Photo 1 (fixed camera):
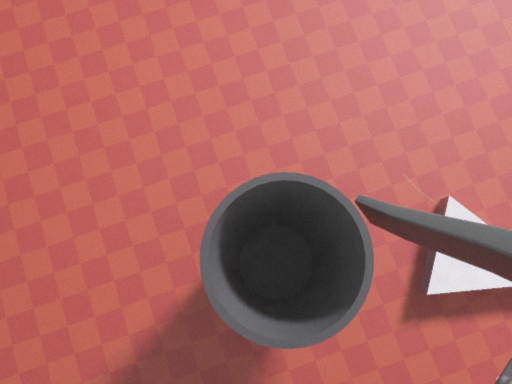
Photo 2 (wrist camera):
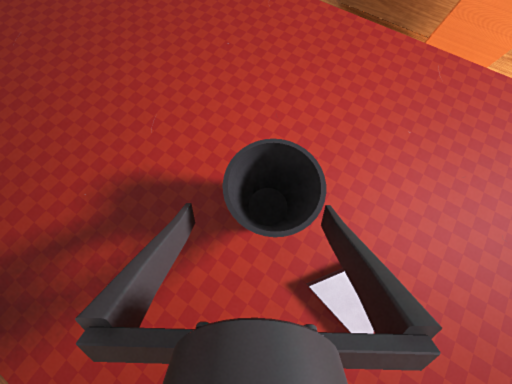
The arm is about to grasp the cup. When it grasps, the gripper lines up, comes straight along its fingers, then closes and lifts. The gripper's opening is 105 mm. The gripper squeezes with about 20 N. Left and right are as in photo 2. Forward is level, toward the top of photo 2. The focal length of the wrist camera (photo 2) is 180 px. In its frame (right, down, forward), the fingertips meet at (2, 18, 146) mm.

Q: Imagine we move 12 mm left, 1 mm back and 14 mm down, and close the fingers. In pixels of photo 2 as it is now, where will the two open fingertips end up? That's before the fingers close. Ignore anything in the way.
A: (185, 217) and (303, 219)

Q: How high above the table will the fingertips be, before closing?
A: 38 mm

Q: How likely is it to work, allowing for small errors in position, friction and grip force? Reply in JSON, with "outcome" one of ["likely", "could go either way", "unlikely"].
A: {"outcome": "unlikely"}
